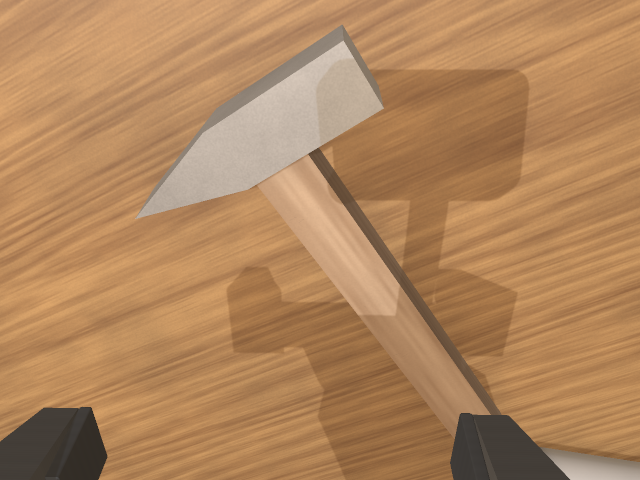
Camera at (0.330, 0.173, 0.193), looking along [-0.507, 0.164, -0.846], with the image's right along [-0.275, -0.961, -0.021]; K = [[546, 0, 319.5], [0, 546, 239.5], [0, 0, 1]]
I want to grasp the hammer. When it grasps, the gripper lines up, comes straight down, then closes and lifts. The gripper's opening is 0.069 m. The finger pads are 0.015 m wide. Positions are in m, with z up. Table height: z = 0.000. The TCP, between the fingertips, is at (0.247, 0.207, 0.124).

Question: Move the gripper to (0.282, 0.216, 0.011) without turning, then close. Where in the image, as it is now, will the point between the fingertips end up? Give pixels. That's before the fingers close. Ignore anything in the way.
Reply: (247, 95)

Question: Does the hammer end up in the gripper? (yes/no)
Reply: no

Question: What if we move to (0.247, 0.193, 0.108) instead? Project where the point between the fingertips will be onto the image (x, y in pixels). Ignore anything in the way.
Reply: (344, 364)

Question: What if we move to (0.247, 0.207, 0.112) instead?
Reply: (281, 389)

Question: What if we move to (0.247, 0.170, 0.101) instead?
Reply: (445, 321)
